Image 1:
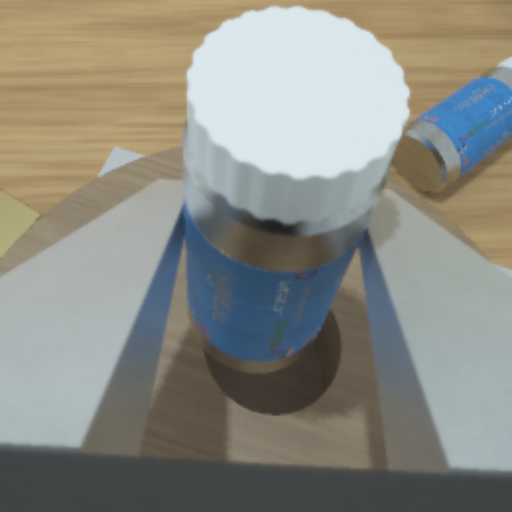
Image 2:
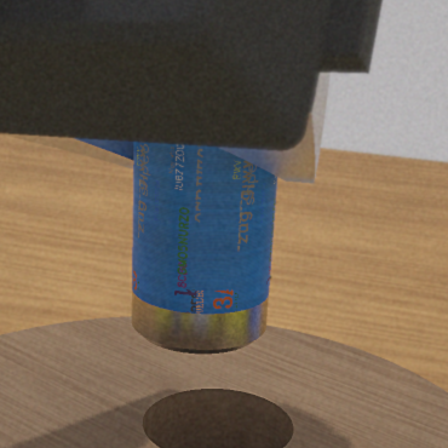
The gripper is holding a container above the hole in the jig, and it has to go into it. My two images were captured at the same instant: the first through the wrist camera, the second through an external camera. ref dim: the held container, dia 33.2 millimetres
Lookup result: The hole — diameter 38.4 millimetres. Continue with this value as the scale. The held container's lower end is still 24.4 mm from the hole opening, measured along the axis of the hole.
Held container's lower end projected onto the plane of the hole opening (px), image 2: (194, 416)
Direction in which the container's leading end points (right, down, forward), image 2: [-0.05, 0.94, 0.35]
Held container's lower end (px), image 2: (198, 329)
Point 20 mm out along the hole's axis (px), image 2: (222, 351)
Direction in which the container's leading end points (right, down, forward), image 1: [-0.07, 0.63, 0.77]
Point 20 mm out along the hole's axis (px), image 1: (280, 313)
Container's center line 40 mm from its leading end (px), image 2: (205, 170)
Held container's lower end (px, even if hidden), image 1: (255, 304)
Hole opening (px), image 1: (272, 339)
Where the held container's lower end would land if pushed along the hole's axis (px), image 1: (248, 337)
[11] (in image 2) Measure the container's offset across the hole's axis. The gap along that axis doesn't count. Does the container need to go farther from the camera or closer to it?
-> Closer to the camera, by 2.9 mm.
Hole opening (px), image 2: (218, 423)
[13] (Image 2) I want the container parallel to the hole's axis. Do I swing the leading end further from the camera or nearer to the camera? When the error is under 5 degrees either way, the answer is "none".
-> none
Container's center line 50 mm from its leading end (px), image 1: (275, 203)
